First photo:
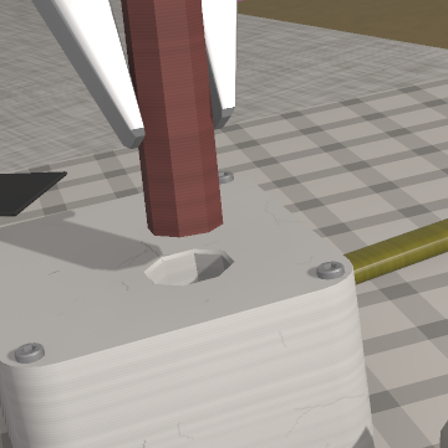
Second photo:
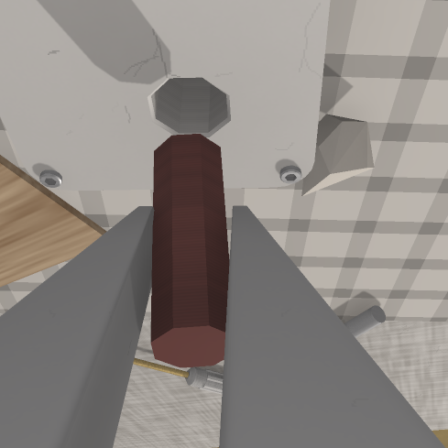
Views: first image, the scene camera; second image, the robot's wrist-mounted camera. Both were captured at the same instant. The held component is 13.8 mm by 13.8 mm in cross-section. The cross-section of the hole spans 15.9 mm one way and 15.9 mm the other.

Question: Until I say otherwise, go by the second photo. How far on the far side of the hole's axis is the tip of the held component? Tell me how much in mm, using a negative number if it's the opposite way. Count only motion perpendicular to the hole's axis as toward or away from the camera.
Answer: 4.3

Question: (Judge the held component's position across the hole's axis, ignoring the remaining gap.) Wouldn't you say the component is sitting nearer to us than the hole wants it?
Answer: No

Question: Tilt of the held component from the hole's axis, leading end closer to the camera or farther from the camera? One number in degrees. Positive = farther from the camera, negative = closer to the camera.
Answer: 4
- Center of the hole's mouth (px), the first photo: [188, 266]
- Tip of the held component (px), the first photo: [185, 226]
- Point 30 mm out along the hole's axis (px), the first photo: [163, 124]
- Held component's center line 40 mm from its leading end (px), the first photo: [163, 19]
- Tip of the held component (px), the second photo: [188, 158]
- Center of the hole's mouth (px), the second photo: [189, 109]
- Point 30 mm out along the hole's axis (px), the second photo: [181, 222]
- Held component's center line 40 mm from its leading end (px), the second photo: [193, 323]
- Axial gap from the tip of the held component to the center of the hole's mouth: 10.3 mm
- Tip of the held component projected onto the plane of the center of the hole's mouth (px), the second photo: [190, 123]
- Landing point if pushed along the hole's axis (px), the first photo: [193, 274]
